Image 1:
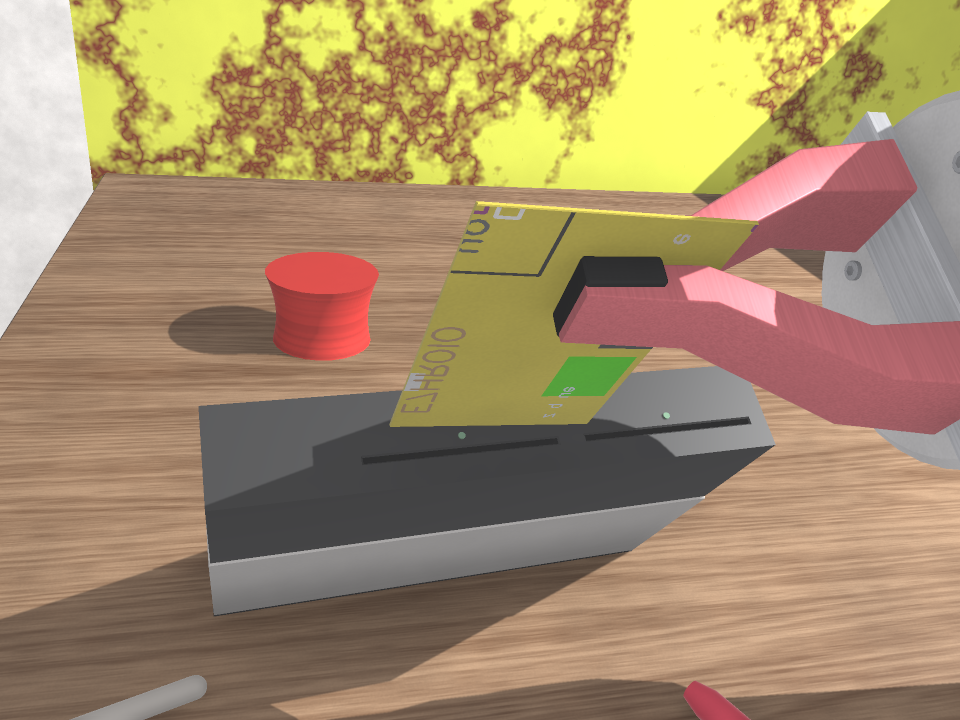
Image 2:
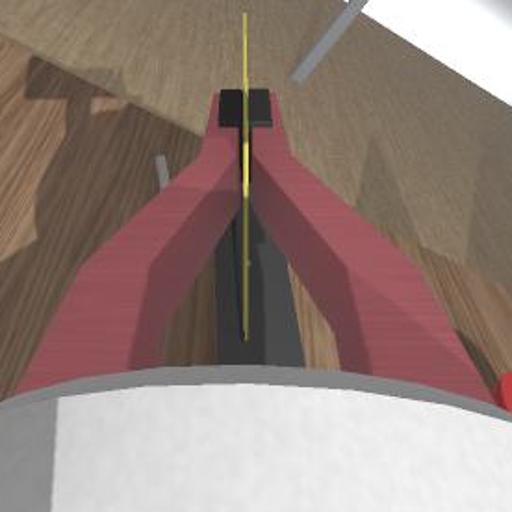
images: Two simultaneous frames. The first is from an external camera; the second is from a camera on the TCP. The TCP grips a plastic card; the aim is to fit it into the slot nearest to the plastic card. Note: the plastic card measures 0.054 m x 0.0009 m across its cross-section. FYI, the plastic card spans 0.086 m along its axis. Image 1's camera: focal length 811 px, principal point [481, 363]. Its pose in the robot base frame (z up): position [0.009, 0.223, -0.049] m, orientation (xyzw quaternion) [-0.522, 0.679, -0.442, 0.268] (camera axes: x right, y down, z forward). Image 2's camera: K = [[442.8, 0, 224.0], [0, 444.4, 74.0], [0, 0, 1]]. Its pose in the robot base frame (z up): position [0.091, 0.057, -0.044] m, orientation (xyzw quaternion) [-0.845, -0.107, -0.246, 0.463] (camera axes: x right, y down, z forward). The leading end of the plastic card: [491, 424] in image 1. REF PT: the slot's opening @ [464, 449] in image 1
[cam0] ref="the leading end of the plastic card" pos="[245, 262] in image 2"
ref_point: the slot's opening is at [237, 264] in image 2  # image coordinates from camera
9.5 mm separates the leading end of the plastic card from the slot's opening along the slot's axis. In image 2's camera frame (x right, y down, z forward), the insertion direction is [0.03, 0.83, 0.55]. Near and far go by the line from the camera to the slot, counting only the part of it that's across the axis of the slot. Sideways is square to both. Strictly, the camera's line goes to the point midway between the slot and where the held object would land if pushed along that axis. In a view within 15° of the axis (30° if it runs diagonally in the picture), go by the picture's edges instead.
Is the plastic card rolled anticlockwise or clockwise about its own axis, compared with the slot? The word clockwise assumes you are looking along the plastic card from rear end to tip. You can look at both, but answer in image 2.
Clockwise

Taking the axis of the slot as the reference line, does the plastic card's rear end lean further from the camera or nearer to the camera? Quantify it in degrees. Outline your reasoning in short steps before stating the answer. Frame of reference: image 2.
Tip at [245, 262]
50 mm back along its center line: [245, 162]
If it were straight, that would be at [244, 161]
The difference has a component of 1.1 px nearer to the camera
At about 2.39 px/mm, that's 1.1 / 2.39 = 0.5 mm
Its rear end leans asin(0.5 / 50) = 1° that way, so its tip points further from the camera
Answer: 1° nearer

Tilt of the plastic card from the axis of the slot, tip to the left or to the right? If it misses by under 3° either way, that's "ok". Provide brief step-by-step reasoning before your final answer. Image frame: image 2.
Tip at [245, 262]
50 mm back along its center line: [245, 162]
If it were straight, that would be at [244, 161]
The difference has a component of 0.9 px to the right
At about 3.34 px/mm, that's 0.9 / 3.34 = 0.3 mm
Its rear end leans asin(0.3 / 50) = 0° that way
Answer: ok

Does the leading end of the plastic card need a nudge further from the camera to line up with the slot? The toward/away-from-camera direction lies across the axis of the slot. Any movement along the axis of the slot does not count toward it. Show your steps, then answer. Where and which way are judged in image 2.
Image 2: tip at [245, 262], slot at [237, 264]
Image 1: tip at [491, 424], slot at [464, 449]
Let g be the gap along the axis, d the offset away from image 2's camera, and s the offset to the right in image 2
s ≈ 3.0 mm
In image 2 it looks 0.7 mm out along the axis: 0.55 g + 0.83 d - 0.01 s = 0.7
In image 1 it looks 9.4 mm out along the axis: 0.46 g - 0.53 d + 0.72 s = 9.4
Solving: g = 9.5 mm, d = -5.4 mm
Answer: Yes
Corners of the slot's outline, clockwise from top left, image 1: [365, 457], [555, 437], [556, 443], [366, 463]
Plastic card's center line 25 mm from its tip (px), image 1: [520, 379]
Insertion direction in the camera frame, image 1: [-0.25, 0.48, 0.84]
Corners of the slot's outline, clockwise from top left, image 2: [230, 208], [234, 208], [245, 336], [240, 337]
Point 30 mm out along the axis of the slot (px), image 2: [235, 212]
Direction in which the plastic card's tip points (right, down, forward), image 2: [0.03, 0.83, 0.56]
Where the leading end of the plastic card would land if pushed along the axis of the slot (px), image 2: [245, 277]
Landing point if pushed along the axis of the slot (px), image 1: [482, 438]

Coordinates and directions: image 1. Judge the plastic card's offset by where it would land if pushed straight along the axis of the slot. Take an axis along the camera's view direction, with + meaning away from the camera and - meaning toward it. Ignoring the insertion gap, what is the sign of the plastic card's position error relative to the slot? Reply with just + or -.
+

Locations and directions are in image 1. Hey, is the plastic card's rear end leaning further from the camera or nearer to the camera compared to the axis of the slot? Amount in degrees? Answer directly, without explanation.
1° further
